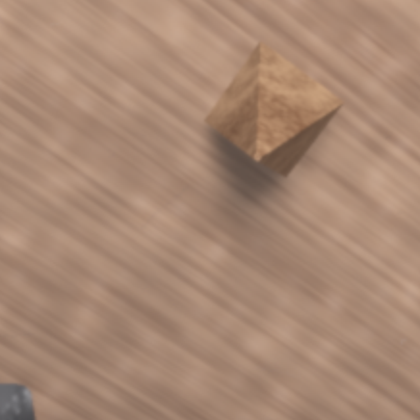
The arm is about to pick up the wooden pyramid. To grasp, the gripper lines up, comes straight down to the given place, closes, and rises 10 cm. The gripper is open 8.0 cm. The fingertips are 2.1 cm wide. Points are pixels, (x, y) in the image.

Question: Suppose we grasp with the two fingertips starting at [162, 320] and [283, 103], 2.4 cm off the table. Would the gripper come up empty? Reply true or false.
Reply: false
